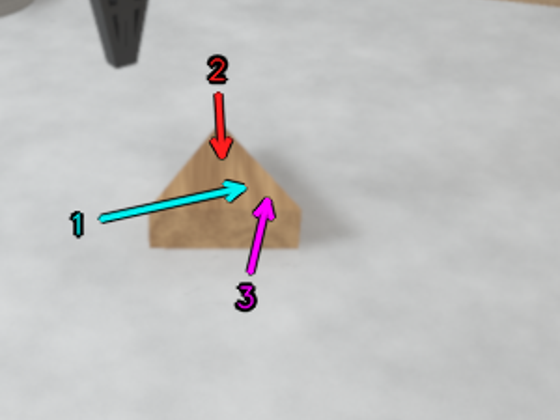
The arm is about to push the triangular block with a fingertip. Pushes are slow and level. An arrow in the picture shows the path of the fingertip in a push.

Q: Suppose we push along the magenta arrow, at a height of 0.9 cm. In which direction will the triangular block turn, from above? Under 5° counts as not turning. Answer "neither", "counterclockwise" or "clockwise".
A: counterclockwise
